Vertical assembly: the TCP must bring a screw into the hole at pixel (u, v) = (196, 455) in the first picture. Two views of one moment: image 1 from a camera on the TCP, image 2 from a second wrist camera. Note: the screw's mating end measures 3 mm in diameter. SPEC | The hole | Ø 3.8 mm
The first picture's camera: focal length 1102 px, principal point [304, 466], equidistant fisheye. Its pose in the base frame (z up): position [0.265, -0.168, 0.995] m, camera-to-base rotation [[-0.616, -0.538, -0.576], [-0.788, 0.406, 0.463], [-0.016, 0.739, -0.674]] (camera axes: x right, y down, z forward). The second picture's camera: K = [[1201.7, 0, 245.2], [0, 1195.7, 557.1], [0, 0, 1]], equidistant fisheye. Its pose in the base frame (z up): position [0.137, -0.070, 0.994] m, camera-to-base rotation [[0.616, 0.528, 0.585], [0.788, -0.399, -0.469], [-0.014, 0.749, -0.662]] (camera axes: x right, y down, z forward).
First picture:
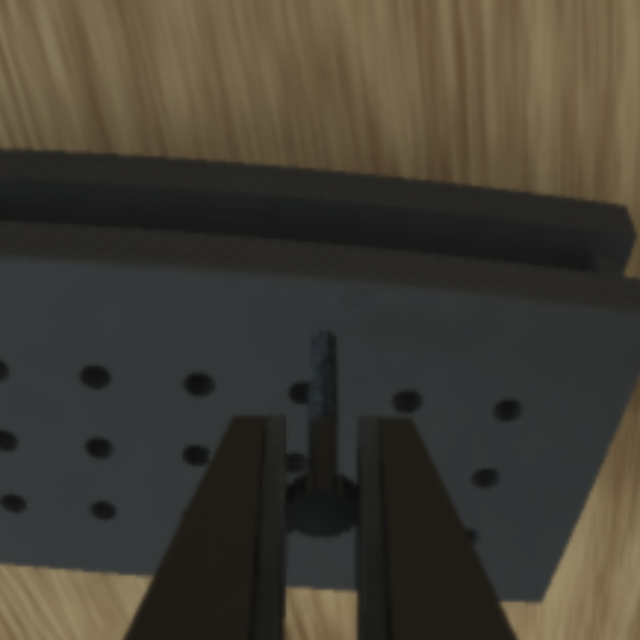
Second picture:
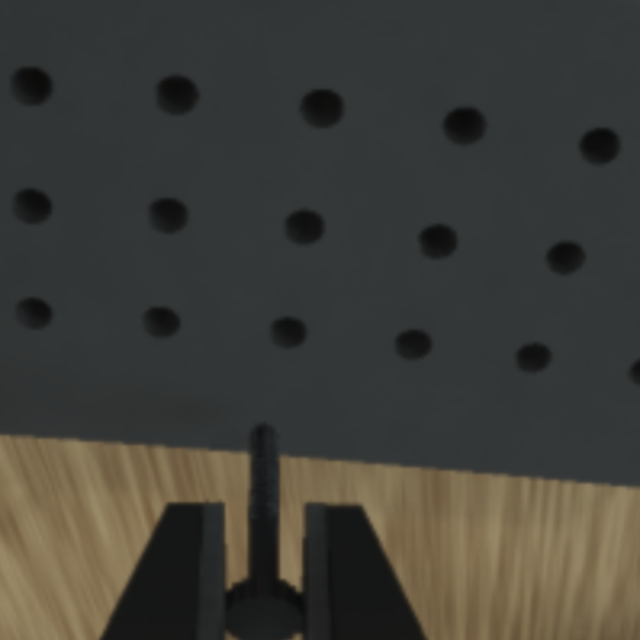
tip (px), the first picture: [323, 339]
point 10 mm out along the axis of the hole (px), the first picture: [189, 517]
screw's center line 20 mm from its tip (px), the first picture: [322, 477]
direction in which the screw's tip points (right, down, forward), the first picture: [0.01, -0.74, 0.67]
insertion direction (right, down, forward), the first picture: [0.02, -0.74, 0.67]
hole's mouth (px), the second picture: [437, 241]
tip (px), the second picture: [264, 433]
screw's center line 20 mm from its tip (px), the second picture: [263, 582]
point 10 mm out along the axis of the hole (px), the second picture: [450, 306]
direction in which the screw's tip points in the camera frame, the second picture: [0.01, -0.74, 0.67]
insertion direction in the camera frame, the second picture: [0.01, -0.75, 0.66]
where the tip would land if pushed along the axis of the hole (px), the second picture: [264, 415]
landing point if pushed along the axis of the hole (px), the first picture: [323, 323]

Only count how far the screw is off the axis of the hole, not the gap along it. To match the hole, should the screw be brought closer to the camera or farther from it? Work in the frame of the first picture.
Farther

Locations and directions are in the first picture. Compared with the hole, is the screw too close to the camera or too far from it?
Too close

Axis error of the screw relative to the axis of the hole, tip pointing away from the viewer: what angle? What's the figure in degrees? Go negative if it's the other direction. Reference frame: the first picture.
0
